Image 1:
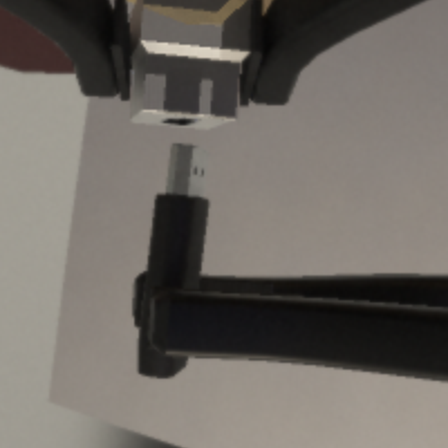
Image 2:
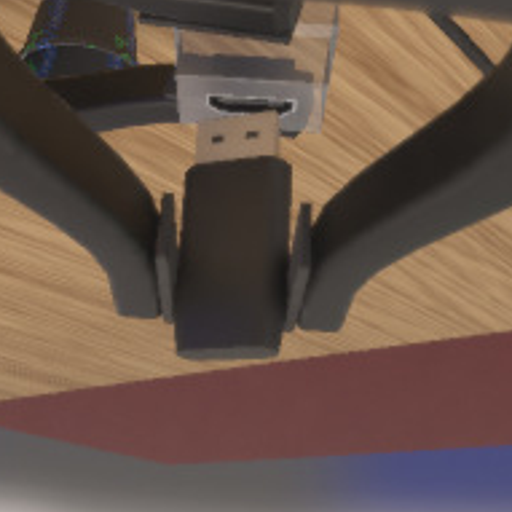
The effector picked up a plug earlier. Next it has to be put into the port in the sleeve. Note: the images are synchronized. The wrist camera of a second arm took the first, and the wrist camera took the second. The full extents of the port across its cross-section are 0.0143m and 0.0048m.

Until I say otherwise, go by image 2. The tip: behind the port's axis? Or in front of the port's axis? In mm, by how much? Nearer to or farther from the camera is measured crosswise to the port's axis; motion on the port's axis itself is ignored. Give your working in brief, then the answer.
Image 2: tip at (241, 121), port at (251, 105)
Image 1: tip at (189, 146), port at (178, 121)
Let g be the gap along the axis, d the offset away from image 2's camera, and s the offset to the right in image 2
s ≈ -1.6 mm
In image 2 it looks 2.7 mm out along the axis: 0.85 g + 0.53 d = 2.7
In image 1 it looks 2.4 mm across the axis (right is positive): -0.99 d - 0.15 s = 2.4
Solving: g = 4.5 mm, d = -2.2 mm
=> In front, 2.2 mm
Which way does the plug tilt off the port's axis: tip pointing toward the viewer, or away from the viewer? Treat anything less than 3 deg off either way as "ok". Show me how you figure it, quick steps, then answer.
Tip at (241, 121)
30 mm back along its center line: (231, 287)
If it were straight, that would be at (229, 284)
The difference has a component of 2.6 px away from the viewer
At about 2.33 px/mm, that's 2.6 / 2.33 = 1.1 mm
Its back end leans asin(1.1 / 30) = 2° that way, so its tip points toward the viewer
=> ok
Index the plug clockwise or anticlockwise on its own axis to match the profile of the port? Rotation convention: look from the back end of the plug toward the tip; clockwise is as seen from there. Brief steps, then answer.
Across its tip, its midline runs from (202, 126) to (280, 115)
Matched to the port, that would run from (199, 119) to (282, 123)
So it's rolled about 22° anticlockwise
=> Clockwise
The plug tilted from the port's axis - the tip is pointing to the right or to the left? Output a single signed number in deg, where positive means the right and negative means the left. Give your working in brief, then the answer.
Tip at (241, 121)
30 mm back along its center line: (231, 287)
If it were straight, that would be at (229, 284)
The difference has a component of 1.5 px to the right
At about 6.36 px/mm, that's 1.5 / 6.36 = 0.2 mm
Its back end leans asin(0.2 / 30) = 0° that way
=> 0
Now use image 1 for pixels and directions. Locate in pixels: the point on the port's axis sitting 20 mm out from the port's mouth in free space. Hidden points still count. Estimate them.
(169, 230)
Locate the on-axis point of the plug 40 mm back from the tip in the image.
(163, 363)
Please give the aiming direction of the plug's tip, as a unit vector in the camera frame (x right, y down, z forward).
[0.12, -0.99, -0.02]
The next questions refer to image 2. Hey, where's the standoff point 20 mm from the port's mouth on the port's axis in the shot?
(244, 208)
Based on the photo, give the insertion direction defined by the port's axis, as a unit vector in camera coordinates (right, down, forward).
[0.08, -0.97, 0.24]
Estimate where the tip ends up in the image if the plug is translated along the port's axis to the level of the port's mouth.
(242, 98)
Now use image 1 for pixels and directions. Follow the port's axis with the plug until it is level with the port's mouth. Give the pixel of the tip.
(191, 121)
